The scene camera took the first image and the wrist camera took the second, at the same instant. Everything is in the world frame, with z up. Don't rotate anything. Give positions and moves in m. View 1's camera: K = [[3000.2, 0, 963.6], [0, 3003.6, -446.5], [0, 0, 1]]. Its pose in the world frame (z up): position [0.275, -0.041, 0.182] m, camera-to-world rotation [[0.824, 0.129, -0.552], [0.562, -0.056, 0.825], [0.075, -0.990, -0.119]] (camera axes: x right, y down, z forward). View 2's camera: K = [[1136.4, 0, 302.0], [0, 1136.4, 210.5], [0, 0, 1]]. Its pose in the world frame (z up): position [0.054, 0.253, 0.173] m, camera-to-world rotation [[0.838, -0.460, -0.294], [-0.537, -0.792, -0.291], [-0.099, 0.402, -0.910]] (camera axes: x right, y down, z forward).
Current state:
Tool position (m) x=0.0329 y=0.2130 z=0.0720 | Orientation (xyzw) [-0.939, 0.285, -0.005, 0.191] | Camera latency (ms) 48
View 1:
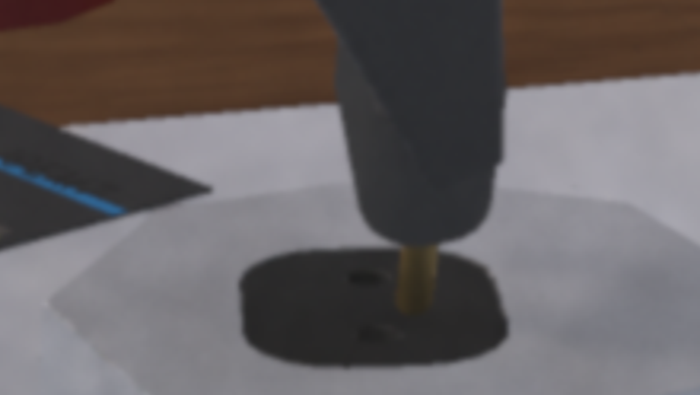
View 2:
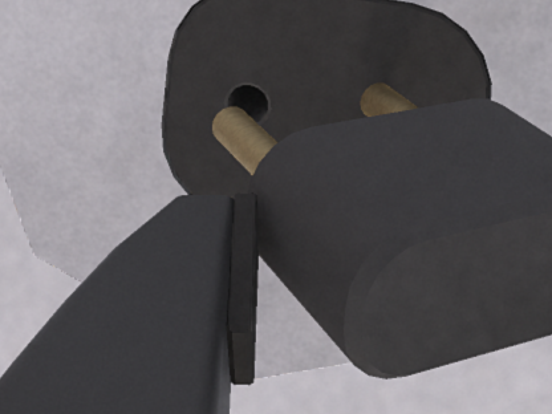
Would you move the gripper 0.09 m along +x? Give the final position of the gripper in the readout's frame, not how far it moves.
x=0.1229 y=0.2130 z=0.0720
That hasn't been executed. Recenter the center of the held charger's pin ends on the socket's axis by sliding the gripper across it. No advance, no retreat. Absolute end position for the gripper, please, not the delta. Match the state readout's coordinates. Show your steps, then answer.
Now at x=0.0329 y=0.2130 z=0.0720
Move by x=-0.0004 y=-0.0038 z=0.0000
x: 0.0329 - 0.0004 = 0.0325
y: 0.2130 - 0.0038 = 0.2092
z: 0.0720 + 0.0000 = 0.0720
Answer: x=0.0325 y=0.2092 z=0.0720
